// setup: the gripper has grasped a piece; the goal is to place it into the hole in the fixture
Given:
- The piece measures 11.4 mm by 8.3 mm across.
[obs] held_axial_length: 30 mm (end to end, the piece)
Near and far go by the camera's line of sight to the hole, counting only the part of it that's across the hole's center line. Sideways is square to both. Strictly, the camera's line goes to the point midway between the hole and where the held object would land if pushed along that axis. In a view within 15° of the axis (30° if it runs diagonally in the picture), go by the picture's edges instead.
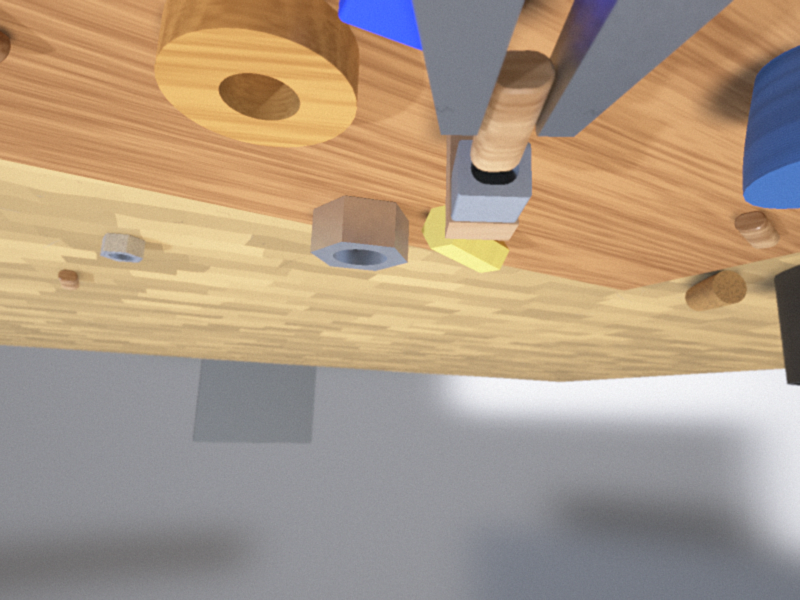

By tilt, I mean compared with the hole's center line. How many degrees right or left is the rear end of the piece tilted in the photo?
1.6° left.

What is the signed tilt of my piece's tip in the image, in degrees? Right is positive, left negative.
1.6°

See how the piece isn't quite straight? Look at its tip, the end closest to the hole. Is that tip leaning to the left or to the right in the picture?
Right

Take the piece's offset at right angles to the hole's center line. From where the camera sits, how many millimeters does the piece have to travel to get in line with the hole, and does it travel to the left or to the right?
1.0 mm, to the right

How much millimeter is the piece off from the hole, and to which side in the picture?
1.0 mm to the left

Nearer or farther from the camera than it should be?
nearer

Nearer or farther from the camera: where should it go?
farther
